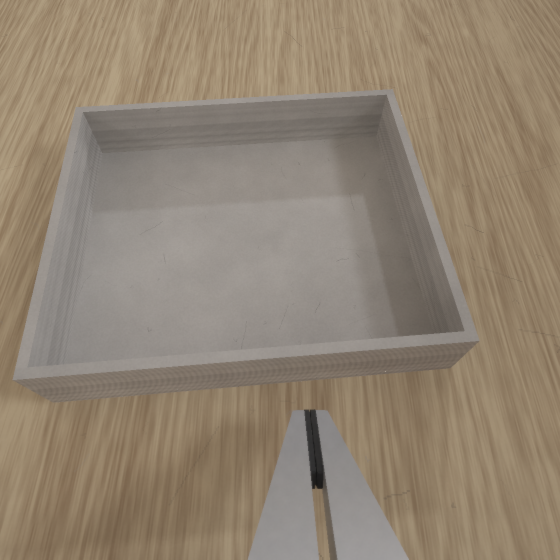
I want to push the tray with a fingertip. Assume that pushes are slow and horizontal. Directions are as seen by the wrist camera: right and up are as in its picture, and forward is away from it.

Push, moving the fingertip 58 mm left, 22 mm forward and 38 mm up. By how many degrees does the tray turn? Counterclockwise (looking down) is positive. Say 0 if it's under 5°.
-19

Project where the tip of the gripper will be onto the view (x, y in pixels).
(155, 299)

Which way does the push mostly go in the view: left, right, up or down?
left

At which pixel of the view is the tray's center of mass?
(246, 233)

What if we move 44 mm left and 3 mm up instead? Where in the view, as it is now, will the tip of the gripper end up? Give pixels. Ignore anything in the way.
(177, 407)

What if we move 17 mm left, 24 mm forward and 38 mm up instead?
(261, 300)
